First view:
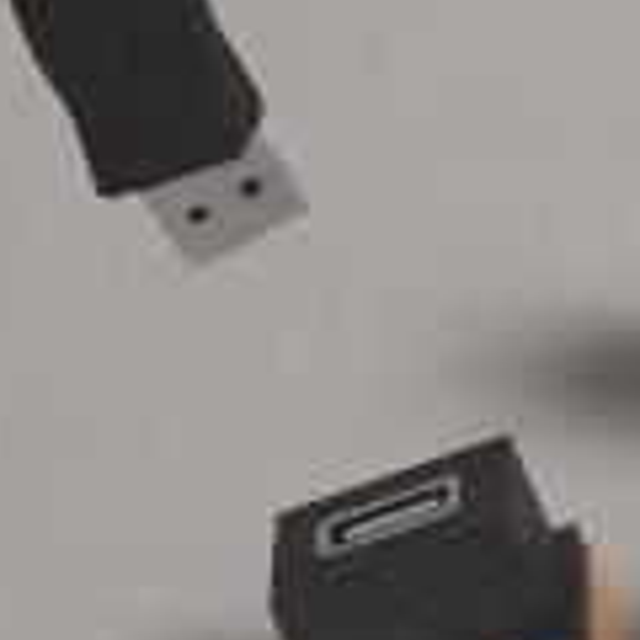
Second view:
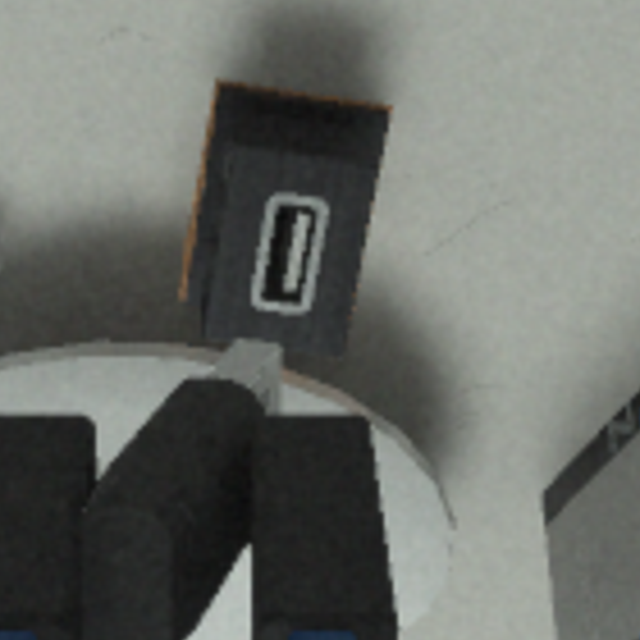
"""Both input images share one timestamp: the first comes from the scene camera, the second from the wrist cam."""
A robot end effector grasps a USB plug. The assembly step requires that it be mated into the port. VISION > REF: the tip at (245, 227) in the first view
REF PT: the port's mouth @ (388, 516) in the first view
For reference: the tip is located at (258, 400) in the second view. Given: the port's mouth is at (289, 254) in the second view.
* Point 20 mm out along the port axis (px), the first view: (306, 343)
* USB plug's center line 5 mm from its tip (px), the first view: (222, 191)
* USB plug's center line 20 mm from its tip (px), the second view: (188, 497)
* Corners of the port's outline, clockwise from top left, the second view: (277, 201), (319, 207), (300, 305), (259, 300)
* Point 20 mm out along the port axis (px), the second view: (296, 331)
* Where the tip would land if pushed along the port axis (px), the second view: (252, 253)
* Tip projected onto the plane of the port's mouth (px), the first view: (393, 536)

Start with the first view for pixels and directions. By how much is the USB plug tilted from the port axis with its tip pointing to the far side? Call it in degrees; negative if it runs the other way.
17

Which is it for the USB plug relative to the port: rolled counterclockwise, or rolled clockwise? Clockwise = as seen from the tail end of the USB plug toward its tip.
Counterclockwise

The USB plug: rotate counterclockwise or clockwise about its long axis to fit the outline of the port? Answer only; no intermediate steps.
Clockwise

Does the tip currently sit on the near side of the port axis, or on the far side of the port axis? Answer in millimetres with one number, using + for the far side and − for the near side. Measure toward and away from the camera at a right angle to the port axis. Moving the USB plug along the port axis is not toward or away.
-4.2

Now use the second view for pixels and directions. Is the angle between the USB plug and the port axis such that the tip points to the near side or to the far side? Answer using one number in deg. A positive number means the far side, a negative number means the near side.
6

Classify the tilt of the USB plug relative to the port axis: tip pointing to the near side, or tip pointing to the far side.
Far side
